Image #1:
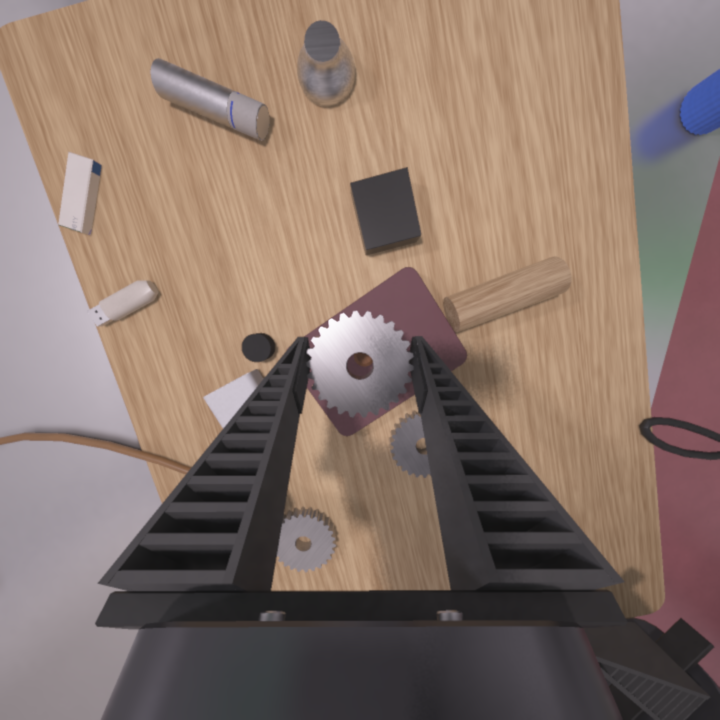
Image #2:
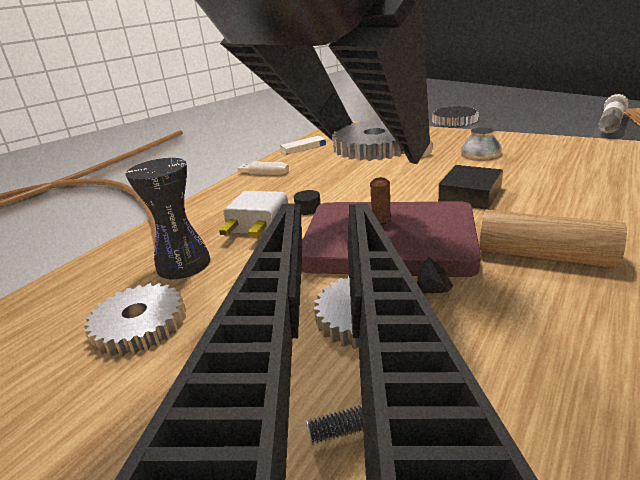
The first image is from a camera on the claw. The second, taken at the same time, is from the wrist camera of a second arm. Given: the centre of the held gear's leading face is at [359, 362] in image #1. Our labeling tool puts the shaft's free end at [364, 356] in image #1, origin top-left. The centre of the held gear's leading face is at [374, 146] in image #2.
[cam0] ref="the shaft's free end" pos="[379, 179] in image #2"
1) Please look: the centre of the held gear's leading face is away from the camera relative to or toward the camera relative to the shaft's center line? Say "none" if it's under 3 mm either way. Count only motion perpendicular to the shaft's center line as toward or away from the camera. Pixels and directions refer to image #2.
none
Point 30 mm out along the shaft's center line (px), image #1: [365, 365]
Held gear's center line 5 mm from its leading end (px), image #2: [374, 138]
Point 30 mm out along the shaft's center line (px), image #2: [378, 132]
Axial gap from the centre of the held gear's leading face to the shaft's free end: 21.4 mm
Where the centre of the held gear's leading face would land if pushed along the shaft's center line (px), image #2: [376, 179]
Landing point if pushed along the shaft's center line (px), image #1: [359, 357]
